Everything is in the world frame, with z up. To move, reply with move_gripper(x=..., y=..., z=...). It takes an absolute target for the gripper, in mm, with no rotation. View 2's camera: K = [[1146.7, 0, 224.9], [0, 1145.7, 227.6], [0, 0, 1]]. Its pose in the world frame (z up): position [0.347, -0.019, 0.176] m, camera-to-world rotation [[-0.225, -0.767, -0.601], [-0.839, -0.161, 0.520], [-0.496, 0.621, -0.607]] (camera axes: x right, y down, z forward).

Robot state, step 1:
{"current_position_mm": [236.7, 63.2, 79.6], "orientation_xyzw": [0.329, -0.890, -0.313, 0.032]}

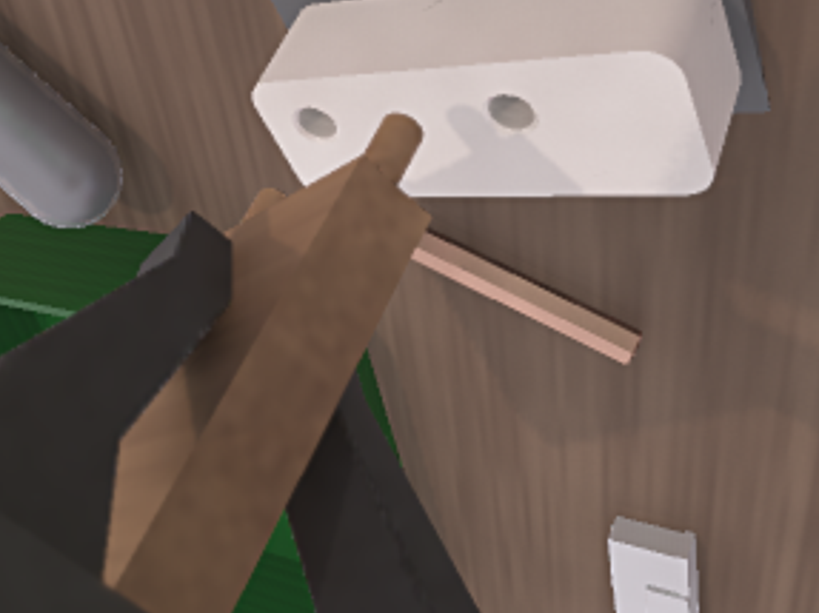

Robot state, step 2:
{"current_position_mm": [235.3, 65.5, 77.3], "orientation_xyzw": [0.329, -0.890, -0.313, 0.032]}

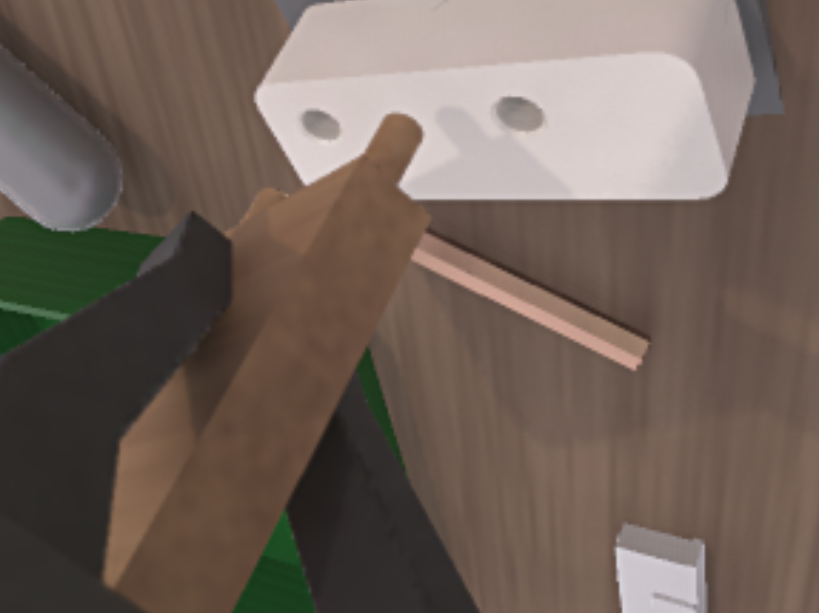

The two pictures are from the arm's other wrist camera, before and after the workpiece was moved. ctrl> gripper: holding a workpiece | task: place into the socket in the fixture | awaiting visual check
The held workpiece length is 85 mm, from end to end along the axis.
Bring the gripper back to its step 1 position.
move_gripper(x=236.7, y=63.2, z=79.6)
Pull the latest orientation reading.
[0.329, -0.890, -0.313, 0.032]
